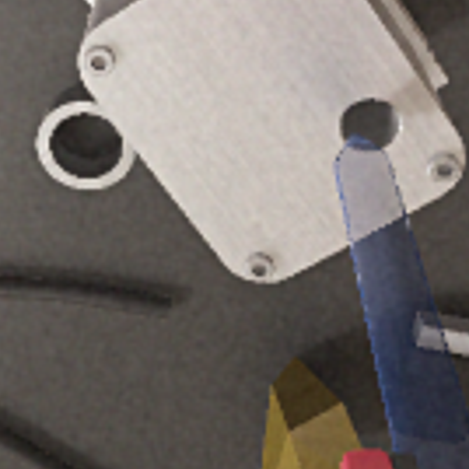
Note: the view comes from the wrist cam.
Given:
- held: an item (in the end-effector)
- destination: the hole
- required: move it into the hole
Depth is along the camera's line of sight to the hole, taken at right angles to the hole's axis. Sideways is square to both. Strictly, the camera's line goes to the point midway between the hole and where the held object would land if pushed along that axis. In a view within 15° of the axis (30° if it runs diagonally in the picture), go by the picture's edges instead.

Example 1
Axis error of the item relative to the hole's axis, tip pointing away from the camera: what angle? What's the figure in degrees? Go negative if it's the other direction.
-4

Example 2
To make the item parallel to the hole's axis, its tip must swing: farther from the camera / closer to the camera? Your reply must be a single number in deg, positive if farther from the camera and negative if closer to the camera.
+4

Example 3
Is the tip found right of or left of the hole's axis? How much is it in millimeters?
3.4 mm left

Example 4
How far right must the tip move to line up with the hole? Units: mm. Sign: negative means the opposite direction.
+3.4
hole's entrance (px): (370, 126)
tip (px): (355, 139)
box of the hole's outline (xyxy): [340, 99, 400, 151]
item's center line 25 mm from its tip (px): (377, 224)
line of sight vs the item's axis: 33 degrees
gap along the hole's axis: 5.1 mm
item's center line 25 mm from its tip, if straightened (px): (378, 215)
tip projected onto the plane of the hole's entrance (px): (351, 126)
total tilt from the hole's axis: 4 degrees
